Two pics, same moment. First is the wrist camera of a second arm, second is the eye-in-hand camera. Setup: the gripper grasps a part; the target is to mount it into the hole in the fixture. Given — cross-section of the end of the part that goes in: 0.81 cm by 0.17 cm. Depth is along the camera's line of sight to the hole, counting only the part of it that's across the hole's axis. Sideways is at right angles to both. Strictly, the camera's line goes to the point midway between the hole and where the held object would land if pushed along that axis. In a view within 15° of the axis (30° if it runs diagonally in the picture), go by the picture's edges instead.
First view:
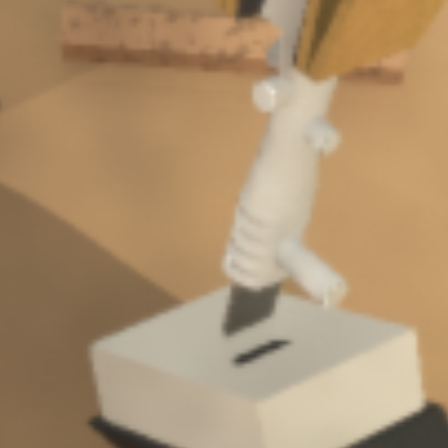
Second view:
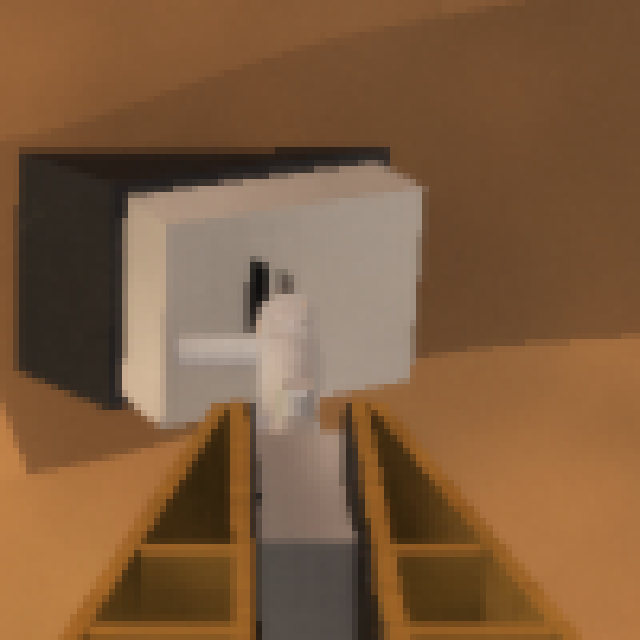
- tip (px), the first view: (244, 323)
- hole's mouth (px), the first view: (259, 351)
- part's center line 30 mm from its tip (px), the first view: (296, 121)
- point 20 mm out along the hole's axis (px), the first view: (235, 194)
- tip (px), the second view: (285, 300)
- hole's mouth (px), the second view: (257, 295)
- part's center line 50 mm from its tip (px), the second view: (300, 520)
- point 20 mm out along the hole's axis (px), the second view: (348, 358)
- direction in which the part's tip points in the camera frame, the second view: [0.00, -0.35, 0.94]
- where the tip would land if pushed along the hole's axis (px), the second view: (270, 289)
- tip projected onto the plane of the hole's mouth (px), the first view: (248, 350)
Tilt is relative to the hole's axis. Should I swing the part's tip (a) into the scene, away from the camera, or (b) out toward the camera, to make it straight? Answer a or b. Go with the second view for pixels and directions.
b
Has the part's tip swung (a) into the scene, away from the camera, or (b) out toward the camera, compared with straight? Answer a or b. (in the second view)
a
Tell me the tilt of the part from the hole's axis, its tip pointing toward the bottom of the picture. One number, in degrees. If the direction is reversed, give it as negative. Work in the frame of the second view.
-18
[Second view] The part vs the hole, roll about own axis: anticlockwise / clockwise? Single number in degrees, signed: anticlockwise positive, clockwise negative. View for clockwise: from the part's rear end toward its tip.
3
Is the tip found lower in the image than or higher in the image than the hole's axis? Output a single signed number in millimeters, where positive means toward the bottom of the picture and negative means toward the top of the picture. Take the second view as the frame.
-1.4
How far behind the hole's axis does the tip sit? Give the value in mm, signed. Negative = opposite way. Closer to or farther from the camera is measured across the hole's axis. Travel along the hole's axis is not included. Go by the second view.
1.1
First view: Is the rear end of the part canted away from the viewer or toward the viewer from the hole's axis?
toward
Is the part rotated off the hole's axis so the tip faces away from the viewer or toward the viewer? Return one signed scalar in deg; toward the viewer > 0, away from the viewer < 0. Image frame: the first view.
-22
